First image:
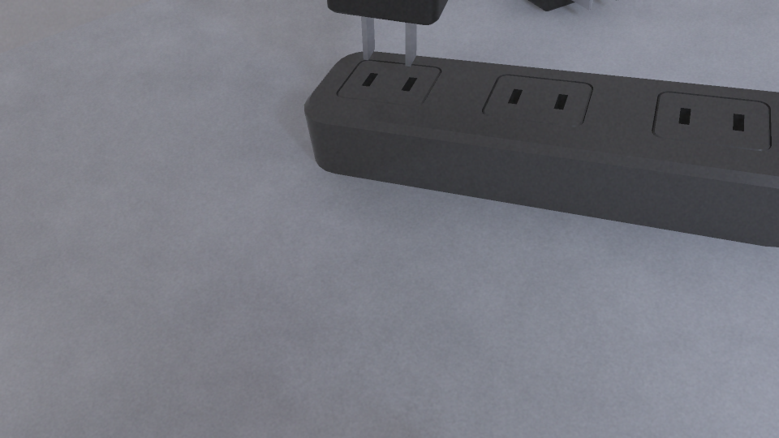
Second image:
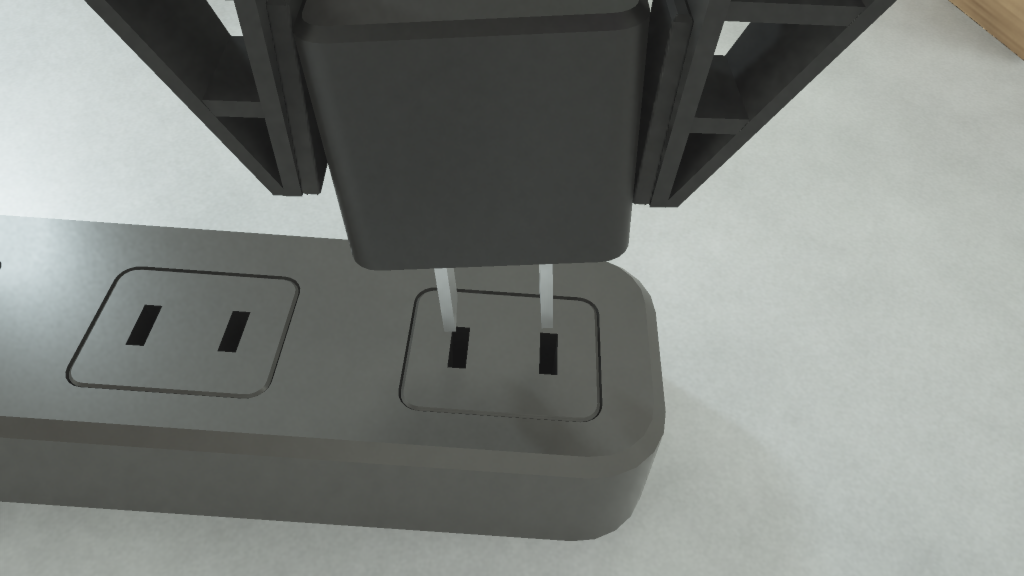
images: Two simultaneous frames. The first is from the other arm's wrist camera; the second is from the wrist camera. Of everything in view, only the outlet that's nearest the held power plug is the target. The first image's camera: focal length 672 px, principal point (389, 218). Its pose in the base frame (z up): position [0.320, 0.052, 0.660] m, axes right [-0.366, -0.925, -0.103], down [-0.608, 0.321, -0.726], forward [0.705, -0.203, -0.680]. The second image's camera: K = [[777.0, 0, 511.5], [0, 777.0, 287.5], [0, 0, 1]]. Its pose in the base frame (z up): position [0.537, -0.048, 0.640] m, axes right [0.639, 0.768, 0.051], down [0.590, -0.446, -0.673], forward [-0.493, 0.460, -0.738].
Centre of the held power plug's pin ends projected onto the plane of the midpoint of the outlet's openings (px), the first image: (392, 82)
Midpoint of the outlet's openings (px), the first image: (389, 81)
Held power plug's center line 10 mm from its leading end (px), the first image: (389, 27)
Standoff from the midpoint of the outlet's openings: 8 mm

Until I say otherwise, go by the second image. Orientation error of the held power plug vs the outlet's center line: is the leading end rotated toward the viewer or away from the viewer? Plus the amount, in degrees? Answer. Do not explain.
1° toward

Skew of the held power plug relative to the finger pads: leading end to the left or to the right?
Right

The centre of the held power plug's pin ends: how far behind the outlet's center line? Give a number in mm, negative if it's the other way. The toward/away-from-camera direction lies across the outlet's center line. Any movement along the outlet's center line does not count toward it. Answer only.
0

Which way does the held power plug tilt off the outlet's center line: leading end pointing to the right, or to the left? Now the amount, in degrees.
5° right
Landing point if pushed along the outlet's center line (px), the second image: (496, 350)
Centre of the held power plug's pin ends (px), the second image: (498, 313)
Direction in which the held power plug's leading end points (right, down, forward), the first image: [0.02, 0.70, 0.72]
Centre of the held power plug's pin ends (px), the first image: (390, 58)
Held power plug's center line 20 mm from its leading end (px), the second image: (489, 198)
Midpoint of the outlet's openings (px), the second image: (503, 350)
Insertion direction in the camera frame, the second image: [-0.05, 0.67, 0.74]

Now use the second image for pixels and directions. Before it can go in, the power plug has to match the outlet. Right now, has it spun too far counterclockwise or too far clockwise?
counterclockwise

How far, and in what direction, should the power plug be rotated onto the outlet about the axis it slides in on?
4 degrees clockwise
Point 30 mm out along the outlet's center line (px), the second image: (515, 187)

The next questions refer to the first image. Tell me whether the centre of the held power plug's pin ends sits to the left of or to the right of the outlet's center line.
Right

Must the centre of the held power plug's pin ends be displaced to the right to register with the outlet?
No
